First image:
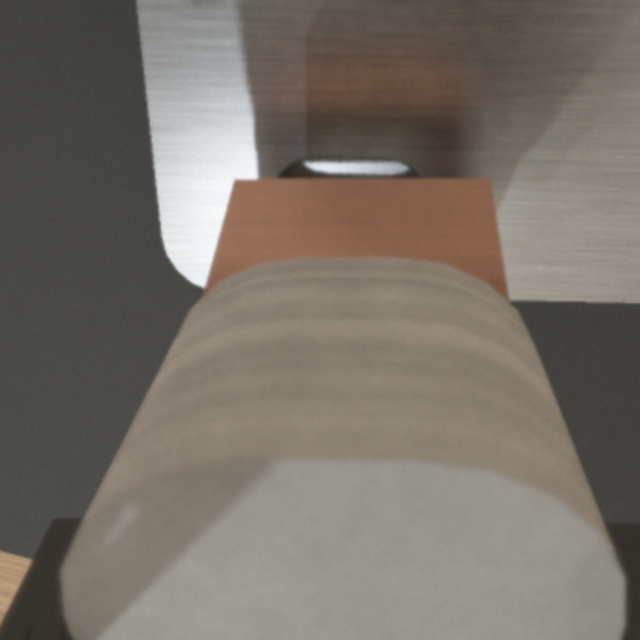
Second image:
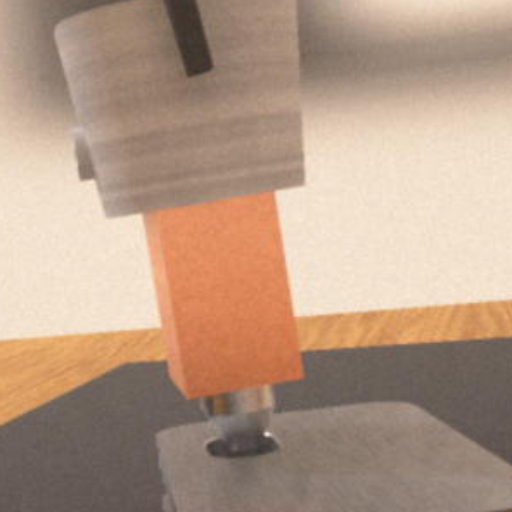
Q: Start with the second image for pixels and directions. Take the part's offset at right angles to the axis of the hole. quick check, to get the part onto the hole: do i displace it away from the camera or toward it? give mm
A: away from the camera, 2.4 mm

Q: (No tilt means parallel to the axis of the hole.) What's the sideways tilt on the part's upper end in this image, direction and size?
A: Left, 4°
